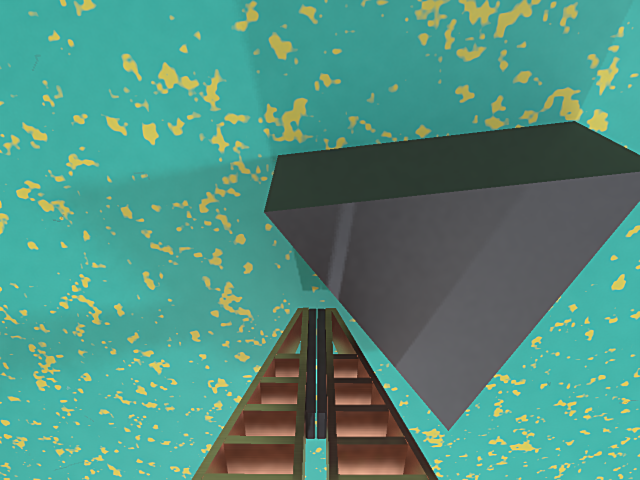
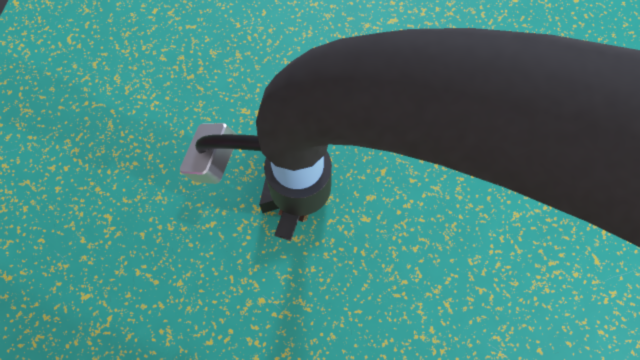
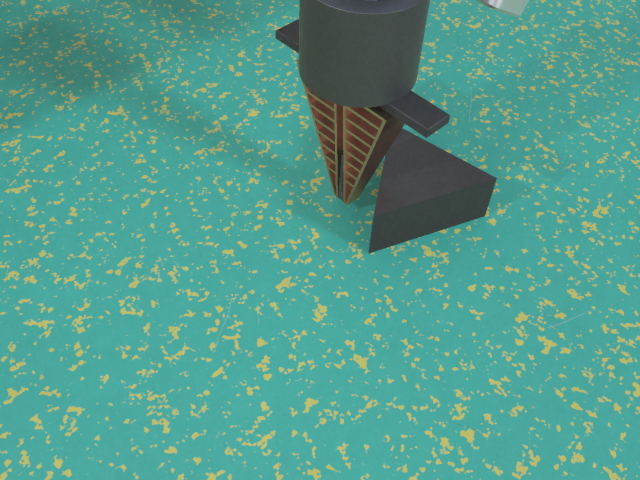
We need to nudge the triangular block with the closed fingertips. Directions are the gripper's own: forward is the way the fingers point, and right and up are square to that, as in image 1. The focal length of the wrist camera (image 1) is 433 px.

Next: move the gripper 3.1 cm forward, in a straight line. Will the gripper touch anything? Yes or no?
Yes
